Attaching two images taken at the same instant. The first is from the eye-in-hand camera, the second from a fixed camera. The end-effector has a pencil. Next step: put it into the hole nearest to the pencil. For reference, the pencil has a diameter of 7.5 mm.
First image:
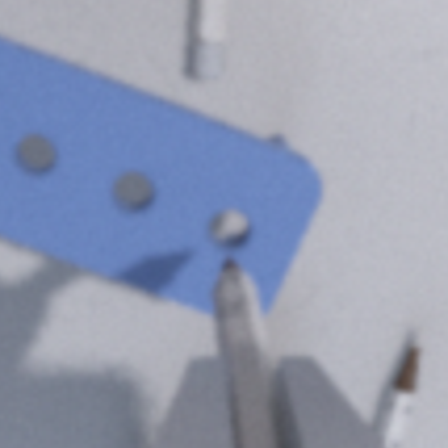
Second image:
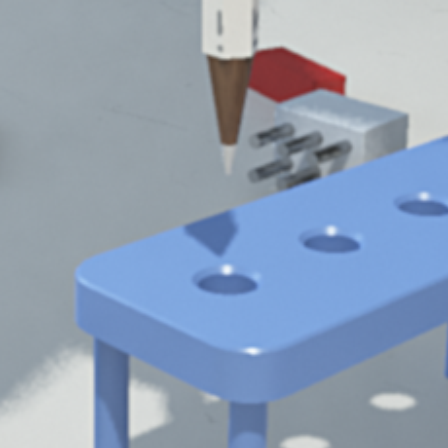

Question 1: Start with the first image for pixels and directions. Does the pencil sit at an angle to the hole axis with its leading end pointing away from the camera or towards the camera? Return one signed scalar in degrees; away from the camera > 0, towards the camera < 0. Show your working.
If it were straight, the pencil would be seen about 18° from end-on
It's seen about 19° from end-on
Its rear end leans 19 - 18 = 1° away from the camera, so its leading end points towards the camera
So: -1
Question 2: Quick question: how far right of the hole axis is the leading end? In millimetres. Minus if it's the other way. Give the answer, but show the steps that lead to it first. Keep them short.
Leading end at [228, 256], hole at [228, 230]
Gap along the axis ≈ 14.8 mm
Pushed straight in, it lands at [225, 233]
Its miss has a component of 4.3 px left
Scale that way ≈ 5.0 px/mm
Offset = 4.3 / 5.0 = 0.9 mm
So: -0.9
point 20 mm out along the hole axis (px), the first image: [233, 262]
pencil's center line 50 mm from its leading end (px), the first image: [246, 371]
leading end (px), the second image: [228, 173]
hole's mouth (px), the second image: [227, 279]
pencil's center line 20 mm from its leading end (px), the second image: [230, 27]
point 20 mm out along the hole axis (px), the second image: [231, 138]
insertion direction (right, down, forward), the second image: [-0.03, 0.96, 0.28]
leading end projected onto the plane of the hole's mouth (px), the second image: [225, 276]
